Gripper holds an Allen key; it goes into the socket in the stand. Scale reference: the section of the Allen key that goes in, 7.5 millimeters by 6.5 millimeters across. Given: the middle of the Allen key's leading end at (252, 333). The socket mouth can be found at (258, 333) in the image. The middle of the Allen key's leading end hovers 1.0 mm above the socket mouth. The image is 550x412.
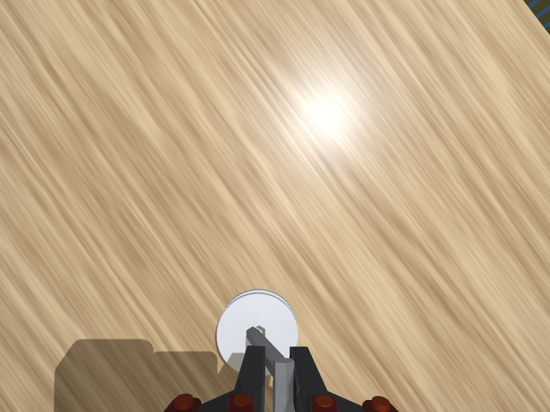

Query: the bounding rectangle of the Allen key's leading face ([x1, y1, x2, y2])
[247, 327, 257, 339]

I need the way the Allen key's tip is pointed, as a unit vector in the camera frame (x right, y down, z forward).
[-0.22, 0.20, 0.95]

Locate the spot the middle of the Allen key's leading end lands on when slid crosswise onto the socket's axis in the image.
(258, 333)

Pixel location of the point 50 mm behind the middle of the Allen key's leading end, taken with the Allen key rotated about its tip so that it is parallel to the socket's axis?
(244, 380)

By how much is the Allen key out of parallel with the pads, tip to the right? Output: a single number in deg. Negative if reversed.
-11

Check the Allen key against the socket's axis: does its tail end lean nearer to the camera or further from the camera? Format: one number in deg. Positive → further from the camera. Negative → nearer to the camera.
-11

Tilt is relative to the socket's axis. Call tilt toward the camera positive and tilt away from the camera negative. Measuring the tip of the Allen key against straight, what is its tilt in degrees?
-11°

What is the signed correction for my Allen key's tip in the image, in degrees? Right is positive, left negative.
11°

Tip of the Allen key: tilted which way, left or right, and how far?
11° to the left

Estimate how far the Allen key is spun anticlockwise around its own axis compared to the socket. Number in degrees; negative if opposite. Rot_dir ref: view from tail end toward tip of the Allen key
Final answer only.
1

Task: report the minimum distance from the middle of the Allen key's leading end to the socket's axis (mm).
3.5 mm
